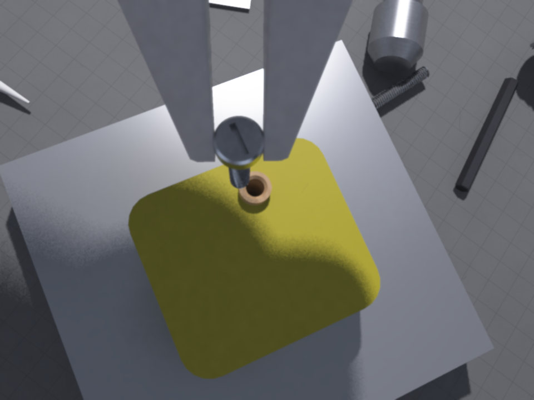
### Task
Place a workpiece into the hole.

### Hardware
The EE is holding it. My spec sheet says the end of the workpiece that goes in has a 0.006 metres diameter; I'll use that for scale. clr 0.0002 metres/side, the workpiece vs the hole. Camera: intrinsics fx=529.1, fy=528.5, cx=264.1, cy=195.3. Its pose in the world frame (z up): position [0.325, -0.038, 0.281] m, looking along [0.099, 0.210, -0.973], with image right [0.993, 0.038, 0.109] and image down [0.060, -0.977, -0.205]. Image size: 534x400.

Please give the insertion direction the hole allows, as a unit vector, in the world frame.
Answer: [0.00, 0.00, -1.00]
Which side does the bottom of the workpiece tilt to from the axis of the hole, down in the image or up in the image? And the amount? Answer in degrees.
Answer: up, 0.8°
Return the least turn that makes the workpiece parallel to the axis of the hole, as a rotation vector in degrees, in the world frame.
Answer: [-1, 4, 0]
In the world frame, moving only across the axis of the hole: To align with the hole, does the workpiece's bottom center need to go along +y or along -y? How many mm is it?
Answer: +y, 3.5 mm
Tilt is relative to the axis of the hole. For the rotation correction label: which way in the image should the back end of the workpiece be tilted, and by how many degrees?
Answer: Right, 3.8°
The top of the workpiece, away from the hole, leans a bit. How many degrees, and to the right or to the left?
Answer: 3.8° to the left
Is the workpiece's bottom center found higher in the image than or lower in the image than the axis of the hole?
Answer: lower
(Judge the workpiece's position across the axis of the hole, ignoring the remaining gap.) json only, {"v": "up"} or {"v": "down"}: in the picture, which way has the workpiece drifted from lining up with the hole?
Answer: {"v": "down"}
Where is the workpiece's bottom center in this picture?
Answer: (239, 179)
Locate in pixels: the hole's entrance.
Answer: (255, 187)
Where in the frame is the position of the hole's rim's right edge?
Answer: (264, 187)
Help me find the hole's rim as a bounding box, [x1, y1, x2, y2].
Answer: [246, 178, 264, 196]
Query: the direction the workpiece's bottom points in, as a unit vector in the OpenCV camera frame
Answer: [-0.04, 0.19, 0.98]
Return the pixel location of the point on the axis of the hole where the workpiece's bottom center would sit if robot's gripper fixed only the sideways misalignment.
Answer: (262, 169)
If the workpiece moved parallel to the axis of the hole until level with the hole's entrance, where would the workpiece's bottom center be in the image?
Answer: (235, 196)
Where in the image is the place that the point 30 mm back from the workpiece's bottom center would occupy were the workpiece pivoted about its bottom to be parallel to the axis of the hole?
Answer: (247, 149)
